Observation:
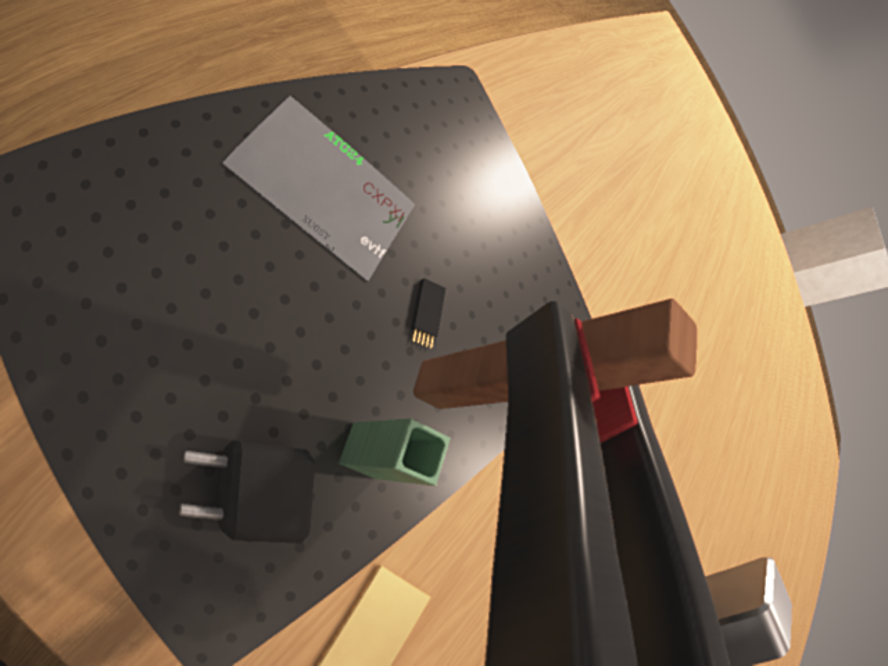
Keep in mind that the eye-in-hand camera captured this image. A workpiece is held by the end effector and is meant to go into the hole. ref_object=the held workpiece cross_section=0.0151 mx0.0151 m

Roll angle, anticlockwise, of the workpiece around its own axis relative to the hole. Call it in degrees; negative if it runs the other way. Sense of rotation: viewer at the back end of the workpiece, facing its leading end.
1
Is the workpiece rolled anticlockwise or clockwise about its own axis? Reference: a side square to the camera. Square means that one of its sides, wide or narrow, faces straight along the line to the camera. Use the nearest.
clockwise
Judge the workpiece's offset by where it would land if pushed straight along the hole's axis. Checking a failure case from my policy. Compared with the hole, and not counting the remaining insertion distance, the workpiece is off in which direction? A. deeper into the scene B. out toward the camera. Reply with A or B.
A
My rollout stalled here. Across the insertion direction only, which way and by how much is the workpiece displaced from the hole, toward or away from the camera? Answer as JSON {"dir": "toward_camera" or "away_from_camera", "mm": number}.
{"dir": "away_from_camera", "mm": 5.3}
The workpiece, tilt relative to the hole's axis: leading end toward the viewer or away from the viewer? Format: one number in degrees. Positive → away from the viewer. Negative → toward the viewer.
0
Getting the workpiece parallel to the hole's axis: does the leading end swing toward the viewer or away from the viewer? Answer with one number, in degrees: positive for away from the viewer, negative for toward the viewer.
0
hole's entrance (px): (424, 452)
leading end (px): (432, 384)
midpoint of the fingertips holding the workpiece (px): (572, 350)
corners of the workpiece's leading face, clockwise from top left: (422, 357), (453, 374), (442, 411), (410, 395)
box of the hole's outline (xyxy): [400, 425, 446, 479]
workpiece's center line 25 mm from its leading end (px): (477, 377)
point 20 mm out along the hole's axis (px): (459, 453)
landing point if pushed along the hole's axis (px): (430, 385)
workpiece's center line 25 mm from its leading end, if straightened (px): (477, 377)
